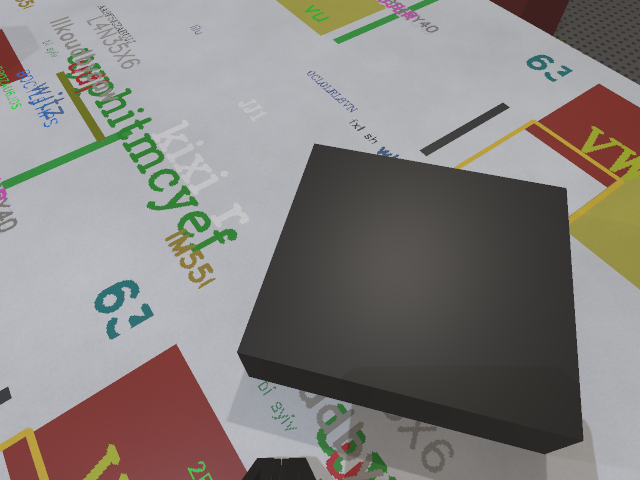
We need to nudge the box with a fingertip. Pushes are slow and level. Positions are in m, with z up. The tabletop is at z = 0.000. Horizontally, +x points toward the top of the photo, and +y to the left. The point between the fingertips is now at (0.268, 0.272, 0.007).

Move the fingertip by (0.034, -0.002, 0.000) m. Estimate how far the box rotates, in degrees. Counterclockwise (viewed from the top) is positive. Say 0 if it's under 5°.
-13

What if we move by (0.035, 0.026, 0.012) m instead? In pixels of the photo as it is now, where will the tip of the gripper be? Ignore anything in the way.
(185, 308)

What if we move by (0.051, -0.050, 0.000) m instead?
(455, 276)

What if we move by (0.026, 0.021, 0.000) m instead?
(207, 358)
